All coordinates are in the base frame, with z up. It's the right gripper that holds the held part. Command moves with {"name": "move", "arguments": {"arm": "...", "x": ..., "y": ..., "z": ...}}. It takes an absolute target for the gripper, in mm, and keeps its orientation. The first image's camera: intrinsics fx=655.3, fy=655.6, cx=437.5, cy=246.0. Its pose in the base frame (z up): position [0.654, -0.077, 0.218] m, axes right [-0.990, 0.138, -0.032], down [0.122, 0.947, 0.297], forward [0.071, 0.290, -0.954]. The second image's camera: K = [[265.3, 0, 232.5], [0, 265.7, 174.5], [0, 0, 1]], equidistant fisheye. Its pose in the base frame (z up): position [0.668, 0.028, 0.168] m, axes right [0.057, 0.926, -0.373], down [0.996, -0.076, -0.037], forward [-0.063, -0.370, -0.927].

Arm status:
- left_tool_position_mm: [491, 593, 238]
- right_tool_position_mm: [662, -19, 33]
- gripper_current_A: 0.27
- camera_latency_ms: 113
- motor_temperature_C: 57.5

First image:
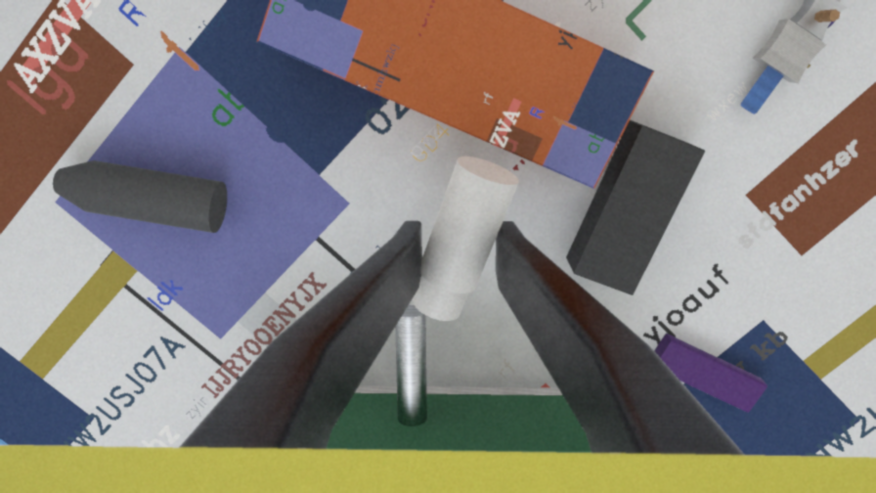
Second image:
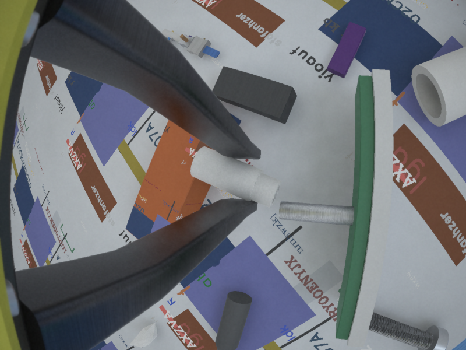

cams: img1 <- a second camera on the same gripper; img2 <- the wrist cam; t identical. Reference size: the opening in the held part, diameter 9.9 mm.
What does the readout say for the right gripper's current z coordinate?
33

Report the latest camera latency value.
113 ms
